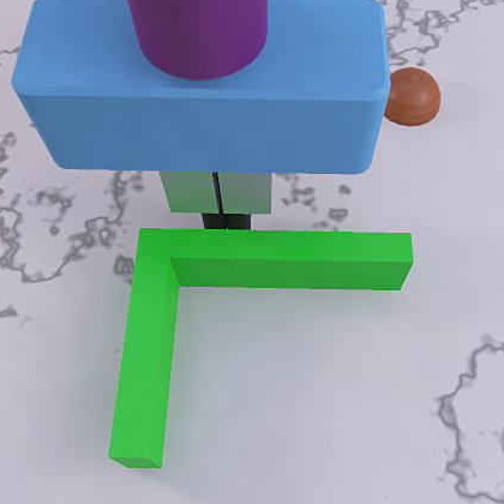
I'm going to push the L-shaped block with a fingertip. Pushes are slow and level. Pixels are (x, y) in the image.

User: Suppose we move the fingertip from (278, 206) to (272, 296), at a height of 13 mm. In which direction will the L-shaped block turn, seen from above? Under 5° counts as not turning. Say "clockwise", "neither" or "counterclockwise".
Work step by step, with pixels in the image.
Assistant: In the image, it goes mostly down.
The center of mass is at (225, 299).
The push's line passes right of the center of mass.
Pushing down, right of the center of mass, turns it clockwise.
Answer: clockwise
